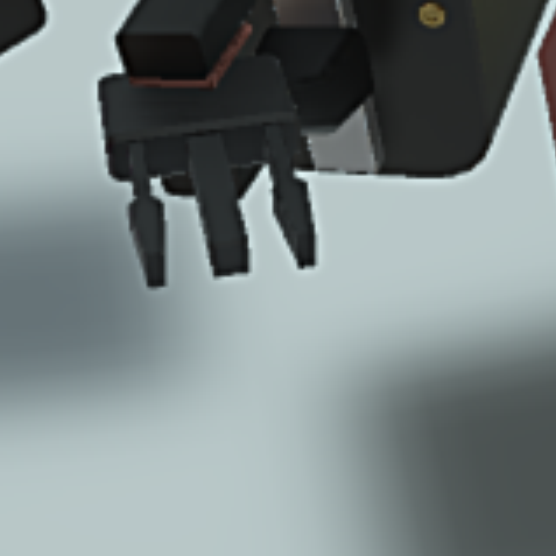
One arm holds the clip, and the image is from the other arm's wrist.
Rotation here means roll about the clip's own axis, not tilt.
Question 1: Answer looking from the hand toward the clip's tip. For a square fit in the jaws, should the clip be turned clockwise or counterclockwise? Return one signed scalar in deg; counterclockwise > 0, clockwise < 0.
-10
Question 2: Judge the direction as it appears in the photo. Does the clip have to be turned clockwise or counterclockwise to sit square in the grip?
Counterclockwise
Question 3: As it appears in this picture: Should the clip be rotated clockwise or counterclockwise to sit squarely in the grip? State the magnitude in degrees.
Counterclockwise, 10°
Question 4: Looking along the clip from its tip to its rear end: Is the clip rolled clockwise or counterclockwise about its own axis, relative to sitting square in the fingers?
Clockwise
